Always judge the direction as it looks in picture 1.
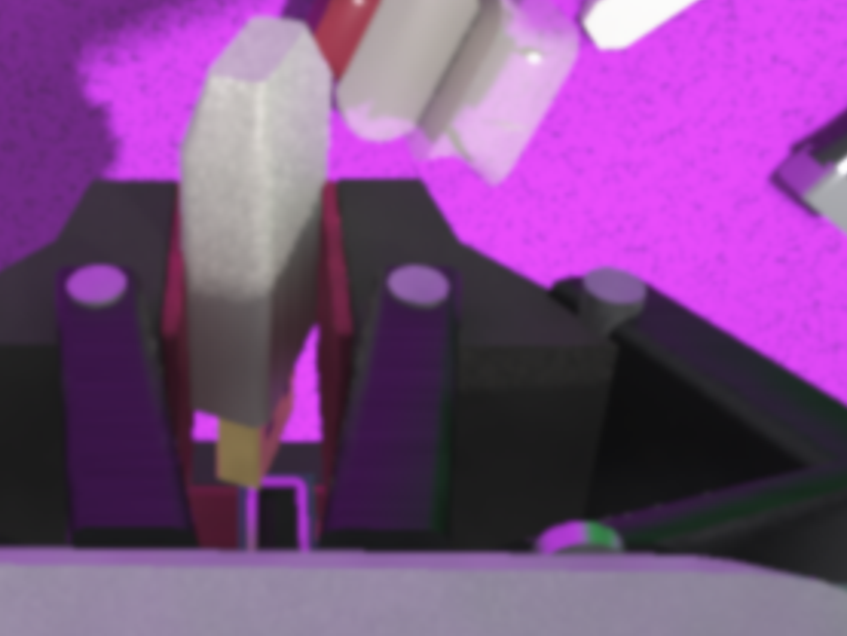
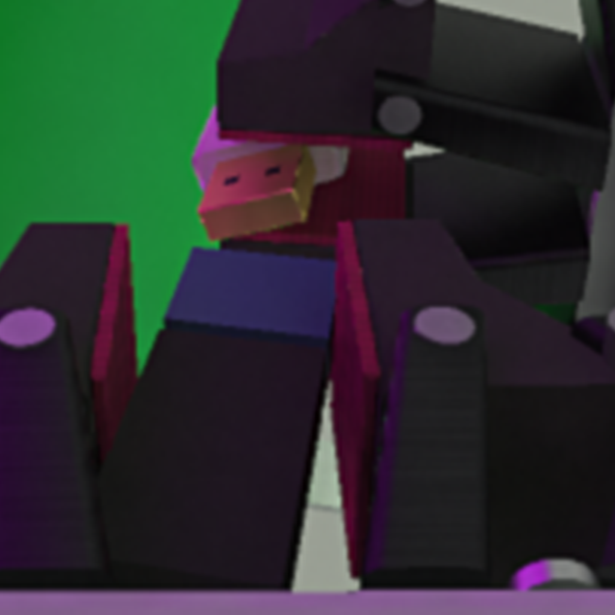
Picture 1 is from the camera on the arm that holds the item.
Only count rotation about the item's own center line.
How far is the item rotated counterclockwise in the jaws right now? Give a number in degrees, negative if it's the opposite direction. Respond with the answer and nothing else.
-20
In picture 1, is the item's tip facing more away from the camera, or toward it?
away
